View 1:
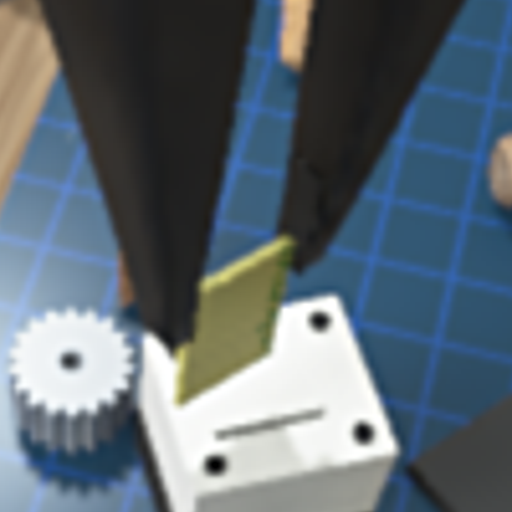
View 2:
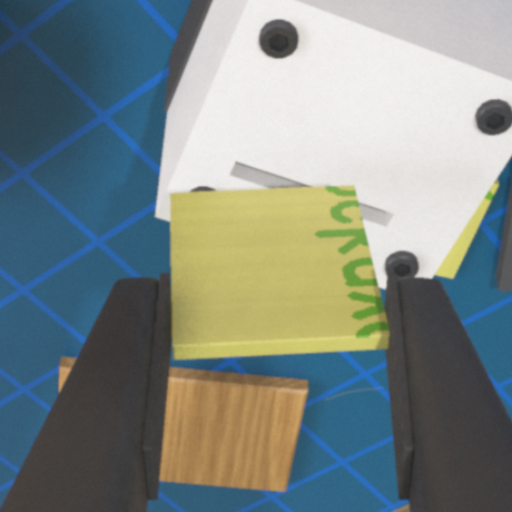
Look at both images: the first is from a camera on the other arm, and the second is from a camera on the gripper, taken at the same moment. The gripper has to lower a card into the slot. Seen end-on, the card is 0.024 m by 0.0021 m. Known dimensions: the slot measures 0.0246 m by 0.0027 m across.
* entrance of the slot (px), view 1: [271, 423]
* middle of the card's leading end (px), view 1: [222, 379]
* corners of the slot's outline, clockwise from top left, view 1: [212, 430], [326, 406], [330, 417], [215, 441]
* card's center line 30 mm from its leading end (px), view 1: [238, 274]
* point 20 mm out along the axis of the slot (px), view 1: [284, 371]
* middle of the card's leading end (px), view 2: [262, 195]
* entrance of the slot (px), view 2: [312, 194]
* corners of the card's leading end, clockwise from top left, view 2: [169, 192], [354, 184], [353, 197], [170, 205]
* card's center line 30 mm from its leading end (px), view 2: [280, 336]
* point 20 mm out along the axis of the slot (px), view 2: [316, 287]
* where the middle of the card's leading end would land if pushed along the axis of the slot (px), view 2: [263, 142]
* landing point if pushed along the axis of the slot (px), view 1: [217, 410]

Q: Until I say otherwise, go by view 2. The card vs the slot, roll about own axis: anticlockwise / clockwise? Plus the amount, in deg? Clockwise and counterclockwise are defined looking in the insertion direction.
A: anticlockwise, 22°

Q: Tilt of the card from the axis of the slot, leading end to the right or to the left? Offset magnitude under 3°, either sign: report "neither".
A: left

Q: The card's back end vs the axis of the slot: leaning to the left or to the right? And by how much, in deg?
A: right, 4°

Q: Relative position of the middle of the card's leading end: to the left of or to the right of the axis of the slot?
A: left

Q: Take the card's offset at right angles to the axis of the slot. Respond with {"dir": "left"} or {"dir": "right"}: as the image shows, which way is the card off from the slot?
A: {"dir": "left"}

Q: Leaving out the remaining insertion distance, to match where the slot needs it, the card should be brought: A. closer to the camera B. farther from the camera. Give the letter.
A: B

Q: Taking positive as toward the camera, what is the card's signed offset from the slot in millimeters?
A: +9.1 mm

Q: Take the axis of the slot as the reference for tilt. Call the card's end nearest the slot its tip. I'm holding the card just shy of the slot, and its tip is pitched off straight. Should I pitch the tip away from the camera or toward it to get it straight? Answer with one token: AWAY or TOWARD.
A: TOWARD

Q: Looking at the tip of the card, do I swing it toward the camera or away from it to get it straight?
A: Toward
